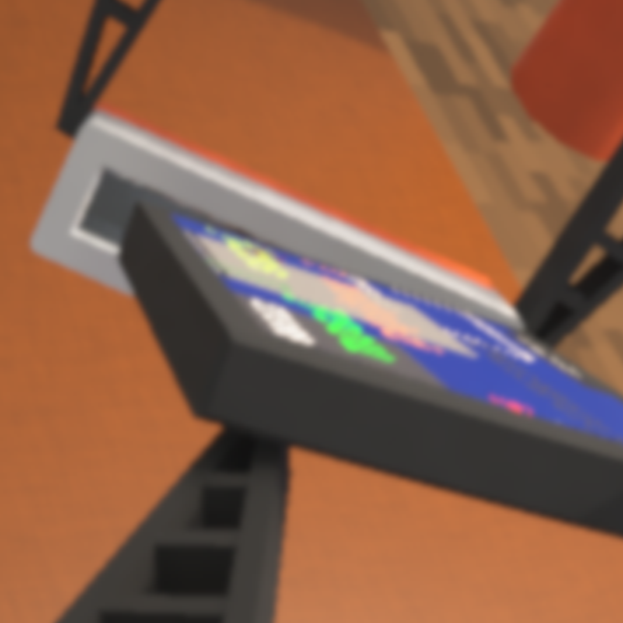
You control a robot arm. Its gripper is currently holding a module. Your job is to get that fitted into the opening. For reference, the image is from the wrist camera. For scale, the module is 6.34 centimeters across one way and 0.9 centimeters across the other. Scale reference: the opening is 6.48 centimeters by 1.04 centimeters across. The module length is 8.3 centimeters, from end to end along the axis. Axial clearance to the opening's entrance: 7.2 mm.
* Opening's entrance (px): x=280, y=287
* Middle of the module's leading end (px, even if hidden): x=324, y=294
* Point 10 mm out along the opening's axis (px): x=283, y=303
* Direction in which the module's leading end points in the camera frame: [-0.29, -0.13, 0.95]
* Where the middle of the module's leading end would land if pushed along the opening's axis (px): x=320, y=283
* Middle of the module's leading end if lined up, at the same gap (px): x=282, y=298
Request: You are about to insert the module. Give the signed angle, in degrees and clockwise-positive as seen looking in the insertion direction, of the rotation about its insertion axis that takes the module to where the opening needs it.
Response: +4.6°
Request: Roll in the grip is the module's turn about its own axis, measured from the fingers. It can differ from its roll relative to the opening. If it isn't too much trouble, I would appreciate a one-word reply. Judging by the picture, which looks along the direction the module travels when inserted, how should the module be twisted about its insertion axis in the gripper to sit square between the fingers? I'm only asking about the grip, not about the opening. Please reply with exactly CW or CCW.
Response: CCW
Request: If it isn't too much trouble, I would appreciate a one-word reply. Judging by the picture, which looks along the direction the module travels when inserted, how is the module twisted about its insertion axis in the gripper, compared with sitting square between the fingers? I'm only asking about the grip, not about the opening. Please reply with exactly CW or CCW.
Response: CW
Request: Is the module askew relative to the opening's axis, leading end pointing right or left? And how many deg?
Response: Left, 8.3°
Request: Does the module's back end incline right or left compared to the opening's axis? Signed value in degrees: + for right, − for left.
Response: 8.3
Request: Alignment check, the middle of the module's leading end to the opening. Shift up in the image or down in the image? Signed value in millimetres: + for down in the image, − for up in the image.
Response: 0.5
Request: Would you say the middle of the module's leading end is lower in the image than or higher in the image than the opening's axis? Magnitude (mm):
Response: Higher, 0.5 mm
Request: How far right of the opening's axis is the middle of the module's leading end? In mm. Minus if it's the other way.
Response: 6.3
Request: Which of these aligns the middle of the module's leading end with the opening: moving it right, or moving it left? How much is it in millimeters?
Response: Left, 6.3 mm
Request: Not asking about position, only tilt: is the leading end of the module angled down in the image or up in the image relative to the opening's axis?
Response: Down
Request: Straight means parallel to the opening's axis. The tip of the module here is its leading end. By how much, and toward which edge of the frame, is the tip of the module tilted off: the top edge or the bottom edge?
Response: 1.7° toward the bottom edge
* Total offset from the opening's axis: 6.3 mm
